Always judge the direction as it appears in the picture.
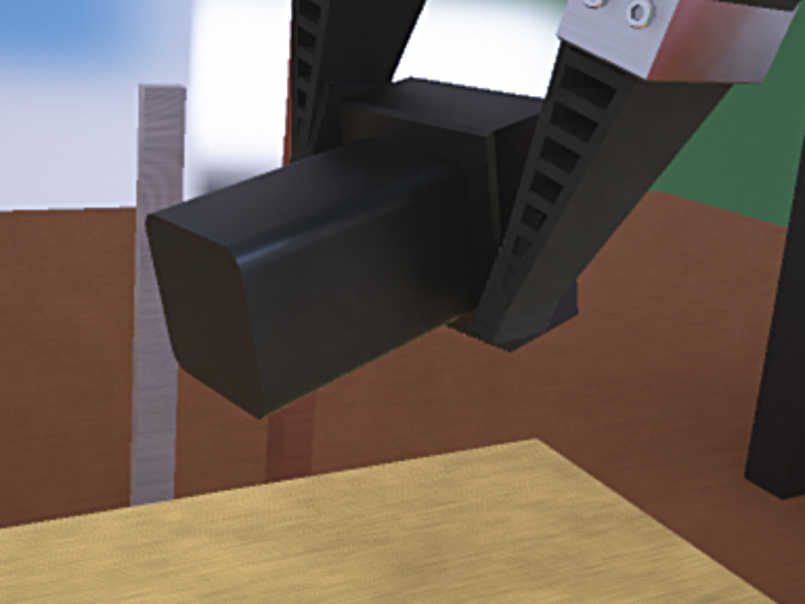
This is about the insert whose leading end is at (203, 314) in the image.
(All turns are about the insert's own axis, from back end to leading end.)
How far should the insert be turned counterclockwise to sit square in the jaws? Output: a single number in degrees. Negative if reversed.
-17
